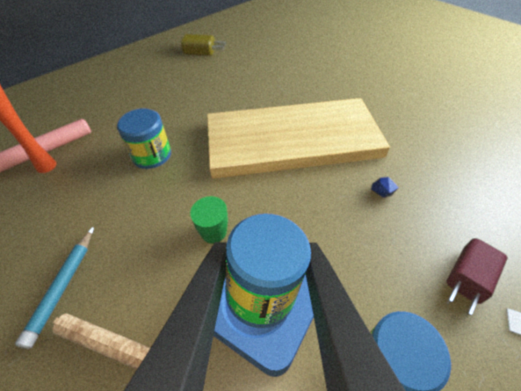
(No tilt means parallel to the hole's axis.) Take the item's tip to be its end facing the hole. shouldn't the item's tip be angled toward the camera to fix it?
no
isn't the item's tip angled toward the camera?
yes
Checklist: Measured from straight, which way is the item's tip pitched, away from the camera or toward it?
The tip is pitched 4.9° toward the camera.
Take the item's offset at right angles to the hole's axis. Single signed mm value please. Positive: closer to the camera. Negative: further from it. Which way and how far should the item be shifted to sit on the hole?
-7.8
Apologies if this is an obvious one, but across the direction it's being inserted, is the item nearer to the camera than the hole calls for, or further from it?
nearer
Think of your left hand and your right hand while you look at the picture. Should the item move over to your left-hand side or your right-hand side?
It should move over to the left-hand side.
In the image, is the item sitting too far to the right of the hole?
Yes
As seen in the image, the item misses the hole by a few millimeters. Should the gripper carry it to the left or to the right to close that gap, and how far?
To the left, 2.8 mm
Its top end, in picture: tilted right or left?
right
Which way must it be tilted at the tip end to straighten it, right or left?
right
